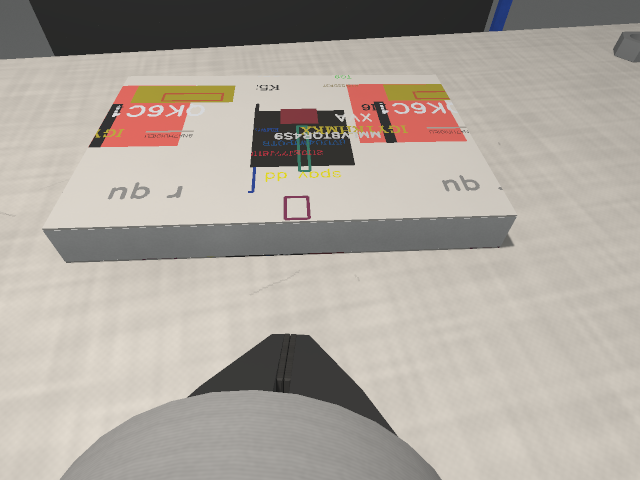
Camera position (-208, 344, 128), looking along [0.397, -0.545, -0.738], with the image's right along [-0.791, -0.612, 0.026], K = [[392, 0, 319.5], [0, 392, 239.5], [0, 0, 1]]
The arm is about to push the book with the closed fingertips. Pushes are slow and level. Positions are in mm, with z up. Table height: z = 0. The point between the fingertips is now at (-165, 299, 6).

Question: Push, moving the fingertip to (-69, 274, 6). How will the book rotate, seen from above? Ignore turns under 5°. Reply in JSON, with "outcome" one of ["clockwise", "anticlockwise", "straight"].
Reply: {"outcome": "clockwise"}

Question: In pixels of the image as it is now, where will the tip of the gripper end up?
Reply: (170, 191)

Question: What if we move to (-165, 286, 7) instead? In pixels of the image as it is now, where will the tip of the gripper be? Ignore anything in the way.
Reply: (315, 318)

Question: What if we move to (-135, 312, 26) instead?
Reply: (190, 292)

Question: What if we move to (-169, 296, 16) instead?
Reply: (307, 333)

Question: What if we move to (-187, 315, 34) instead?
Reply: (315, 392)
